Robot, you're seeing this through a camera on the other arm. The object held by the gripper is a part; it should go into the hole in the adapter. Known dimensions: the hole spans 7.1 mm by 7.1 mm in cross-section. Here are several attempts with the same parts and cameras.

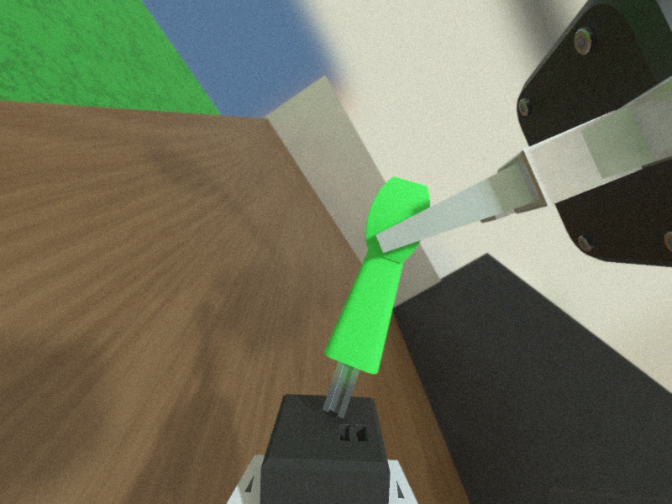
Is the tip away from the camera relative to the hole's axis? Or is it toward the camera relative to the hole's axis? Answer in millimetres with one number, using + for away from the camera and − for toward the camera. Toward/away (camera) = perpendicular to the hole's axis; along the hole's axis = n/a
6.6

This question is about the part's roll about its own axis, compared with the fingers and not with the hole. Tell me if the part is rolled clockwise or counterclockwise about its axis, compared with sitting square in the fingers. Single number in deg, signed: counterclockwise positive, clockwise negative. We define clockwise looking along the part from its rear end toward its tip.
0.0

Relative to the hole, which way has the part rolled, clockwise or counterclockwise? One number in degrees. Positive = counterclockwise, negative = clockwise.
-11.2

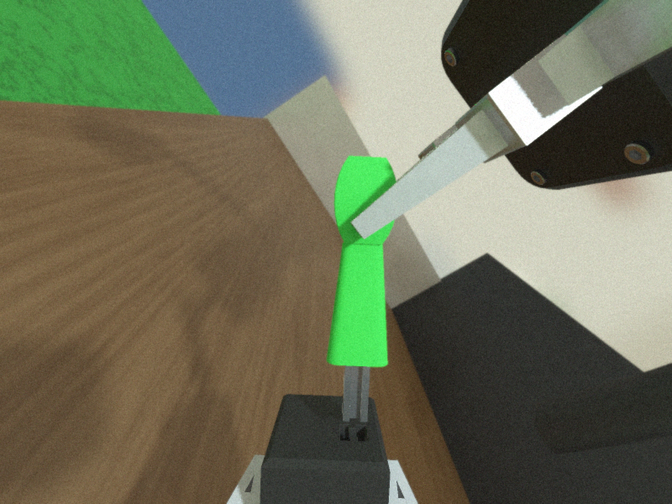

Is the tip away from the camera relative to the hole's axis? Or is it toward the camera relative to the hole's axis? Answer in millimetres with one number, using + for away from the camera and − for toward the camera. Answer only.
0.0

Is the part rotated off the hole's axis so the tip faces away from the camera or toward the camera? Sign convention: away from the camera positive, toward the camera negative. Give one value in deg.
0.0

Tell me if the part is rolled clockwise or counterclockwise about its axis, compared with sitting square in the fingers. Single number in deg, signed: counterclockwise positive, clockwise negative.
0.0

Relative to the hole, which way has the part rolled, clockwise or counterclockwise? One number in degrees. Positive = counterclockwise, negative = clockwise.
0.0

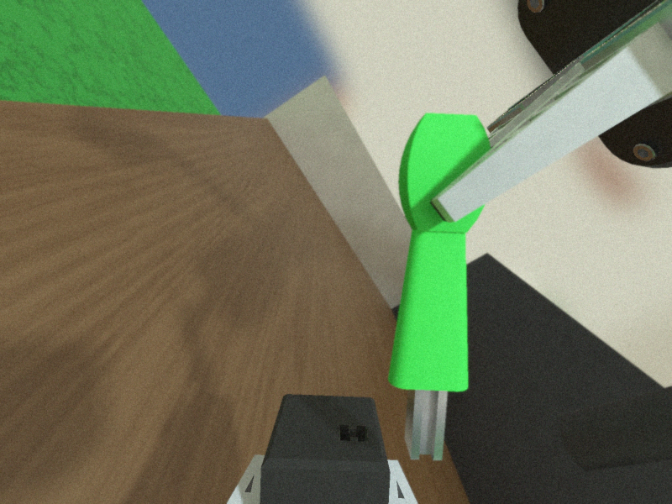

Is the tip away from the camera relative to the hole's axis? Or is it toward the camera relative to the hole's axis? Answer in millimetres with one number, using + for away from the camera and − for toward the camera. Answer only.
-16.6

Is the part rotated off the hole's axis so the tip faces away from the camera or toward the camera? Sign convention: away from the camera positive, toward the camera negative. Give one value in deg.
1.9

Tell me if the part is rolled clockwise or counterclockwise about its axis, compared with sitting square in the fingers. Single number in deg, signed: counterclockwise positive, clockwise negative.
0.0

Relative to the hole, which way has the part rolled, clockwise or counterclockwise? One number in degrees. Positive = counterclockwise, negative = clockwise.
-0.1
